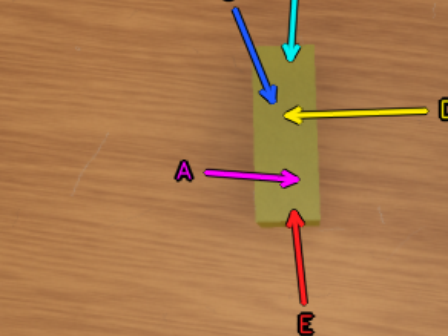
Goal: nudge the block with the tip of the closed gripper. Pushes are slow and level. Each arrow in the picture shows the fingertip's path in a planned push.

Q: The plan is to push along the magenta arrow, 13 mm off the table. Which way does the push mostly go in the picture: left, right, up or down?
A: right

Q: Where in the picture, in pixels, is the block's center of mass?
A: (286, 138)

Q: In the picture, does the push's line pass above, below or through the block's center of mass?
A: Below it

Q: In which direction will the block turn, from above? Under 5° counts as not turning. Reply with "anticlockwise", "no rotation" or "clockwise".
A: anticlockwise
